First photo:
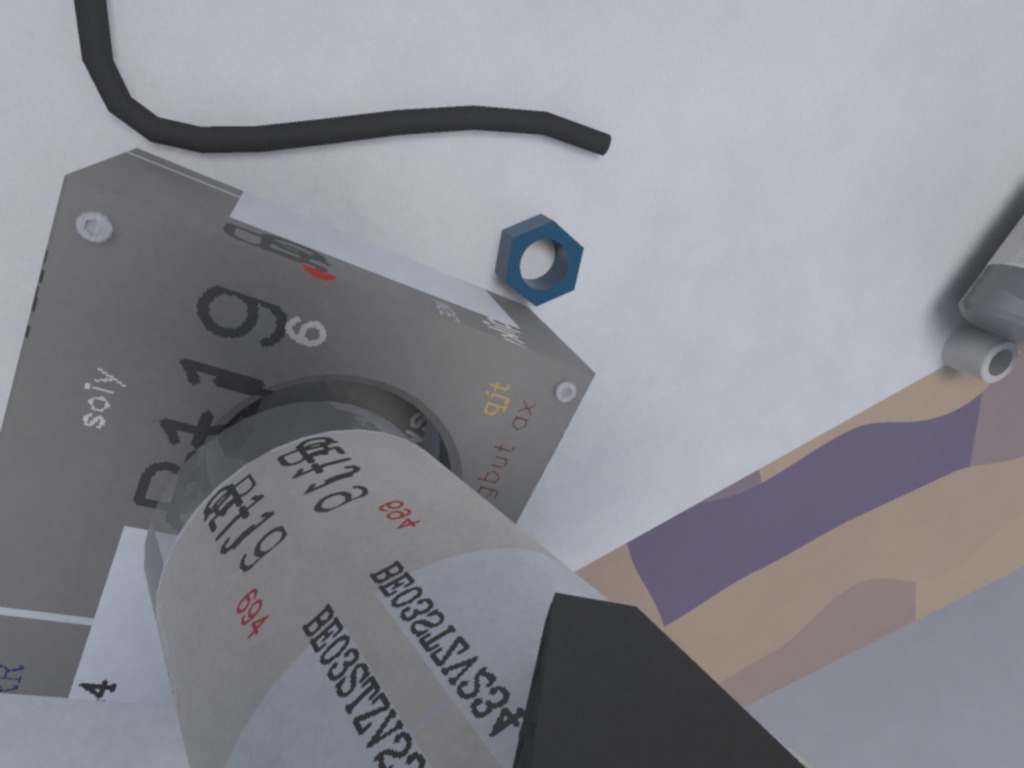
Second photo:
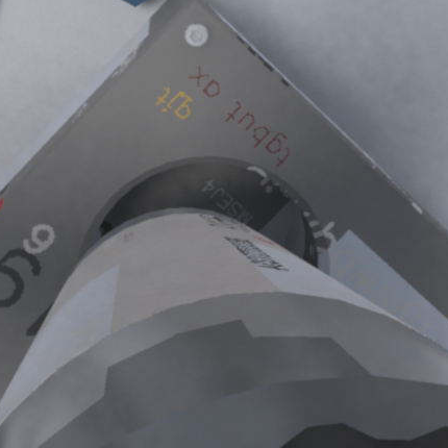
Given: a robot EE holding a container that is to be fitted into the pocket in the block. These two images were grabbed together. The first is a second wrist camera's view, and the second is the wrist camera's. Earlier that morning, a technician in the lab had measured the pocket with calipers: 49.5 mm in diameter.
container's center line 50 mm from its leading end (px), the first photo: x=433, y=730
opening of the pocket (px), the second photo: x=205, y=278

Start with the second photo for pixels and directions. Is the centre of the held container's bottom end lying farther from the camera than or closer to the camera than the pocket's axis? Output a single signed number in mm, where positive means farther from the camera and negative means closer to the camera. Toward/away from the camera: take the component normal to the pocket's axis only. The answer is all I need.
3.5
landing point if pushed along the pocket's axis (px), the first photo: x=299, y=483

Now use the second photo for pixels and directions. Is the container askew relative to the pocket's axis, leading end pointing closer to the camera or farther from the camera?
farther
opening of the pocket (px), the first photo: x=331, y=497
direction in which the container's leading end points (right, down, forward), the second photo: [-0.13, 0.16, 0.98]
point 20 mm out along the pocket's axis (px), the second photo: x=213, y=334
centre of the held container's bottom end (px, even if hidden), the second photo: x=180, y=337
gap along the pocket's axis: 14.0 mm

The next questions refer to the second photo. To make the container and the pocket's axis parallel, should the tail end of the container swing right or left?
left

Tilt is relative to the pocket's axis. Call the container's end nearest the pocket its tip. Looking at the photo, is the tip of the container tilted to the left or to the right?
To the left.
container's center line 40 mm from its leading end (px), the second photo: x=201, y=419

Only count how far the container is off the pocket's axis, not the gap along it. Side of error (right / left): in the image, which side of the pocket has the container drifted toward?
Left

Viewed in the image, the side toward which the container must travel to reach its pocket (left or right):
Right
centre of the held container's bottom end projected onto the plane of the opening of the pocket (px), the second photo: x=177, y=298
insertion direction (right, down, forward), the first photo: [-0.29, -0.41, 0.87]
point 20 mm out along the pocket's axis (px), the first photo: x=336, y=562
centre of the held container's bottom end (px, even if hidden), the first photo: x=299, y=527
